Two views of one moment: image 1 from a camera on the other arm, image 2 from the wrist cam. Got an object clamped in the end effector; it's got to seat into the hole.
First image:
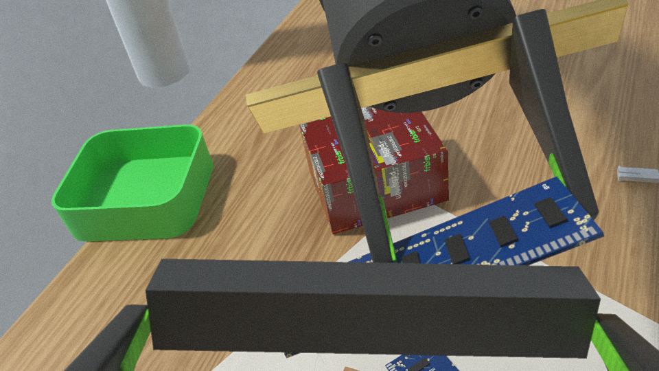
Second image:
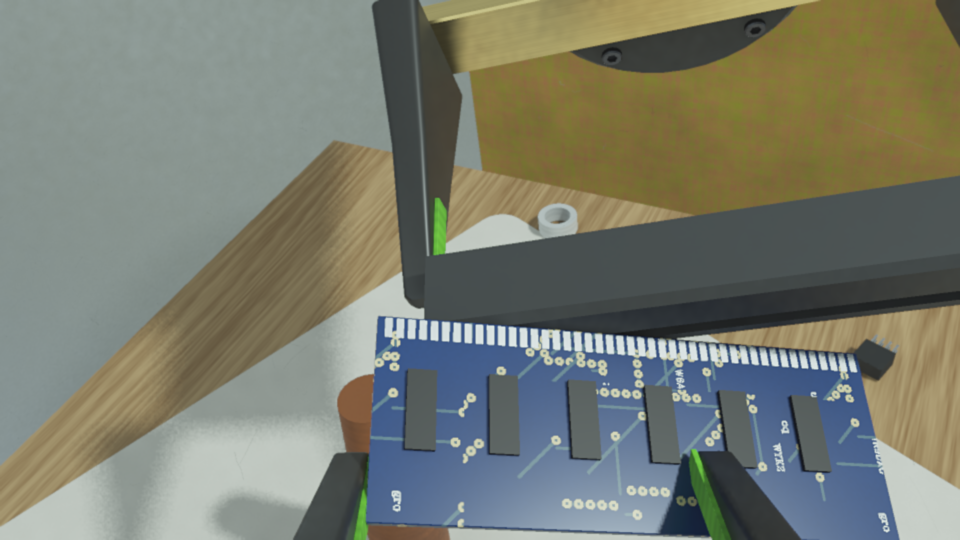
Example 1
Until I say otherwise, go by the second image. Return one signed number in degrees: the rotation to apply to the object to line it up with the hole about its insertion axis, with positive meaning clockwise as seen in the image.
-26.8
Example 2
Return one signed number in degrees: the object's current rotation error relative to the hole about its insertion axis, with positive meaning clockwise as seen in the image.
26.8
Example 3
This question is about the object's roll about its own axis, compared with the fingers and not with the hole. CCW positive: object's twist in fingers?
-10.6°
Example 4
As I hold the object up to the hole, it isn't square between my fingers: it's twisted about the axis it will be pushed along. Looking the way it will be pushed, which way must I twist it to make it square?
Counterclockwise
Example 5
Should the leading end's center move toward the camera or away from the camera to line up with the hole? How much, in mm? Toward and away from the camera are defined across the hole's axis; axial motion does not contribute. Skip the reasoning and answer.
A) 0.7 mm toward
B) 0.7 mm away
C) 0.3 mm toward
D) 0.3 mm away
A
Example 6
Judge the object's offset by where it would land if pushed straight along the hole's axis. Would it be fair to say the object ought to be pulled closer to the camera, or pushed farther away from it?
pulled
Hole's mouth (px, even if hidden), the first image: [378, 297]
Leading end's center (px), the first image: [436, 298]
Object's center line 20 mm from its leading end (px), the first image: [426, 259]
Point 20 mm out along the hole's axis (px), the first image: [374, 258]
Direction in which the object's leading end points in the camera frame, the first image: [-0.01, 0.41, -0.91]
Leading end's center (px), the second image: [626, 336]
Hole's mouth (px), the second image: [712, 325]
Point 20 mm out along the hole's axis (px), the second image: [728, 432]
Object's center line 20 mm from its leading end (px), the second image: [636, 442]
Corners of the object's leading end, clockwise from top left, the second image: [390, 316], [845, 352], [840, 355], [390, 320]
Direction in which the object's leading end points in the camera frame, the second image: [-0.01, -0.87, 0.49]
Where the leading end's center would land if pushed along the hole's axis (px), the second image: [626, 335]
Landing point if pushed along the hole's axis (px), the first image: [436, 299]
